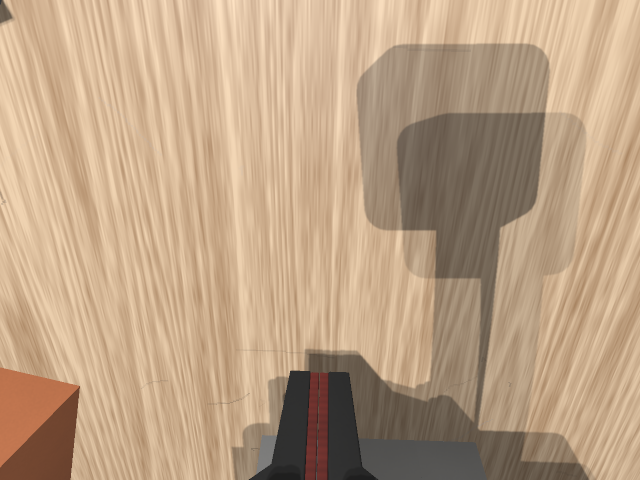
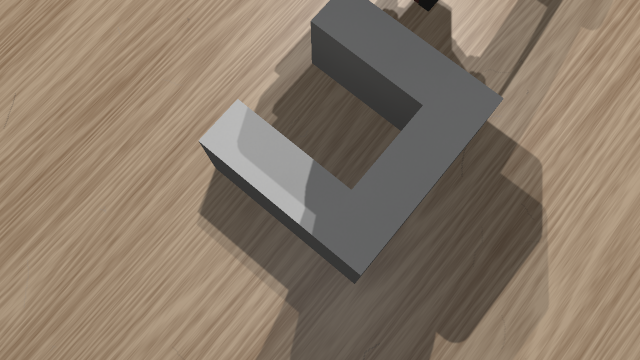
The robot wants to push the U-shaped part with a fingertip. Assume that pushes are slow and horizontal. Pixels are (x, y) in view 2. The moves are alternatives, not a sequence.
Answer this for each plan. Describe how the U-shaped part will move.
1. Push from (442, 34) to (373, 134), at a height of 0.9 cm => It slides along with almost no turn.
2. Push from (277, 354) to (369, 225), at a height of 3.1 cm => It slides, and turns counterclockwise by about 10° (seen from above).
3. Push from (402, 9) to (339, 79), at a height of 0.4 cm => It slides, and turns counterclockwise by about 10° (seen from above).
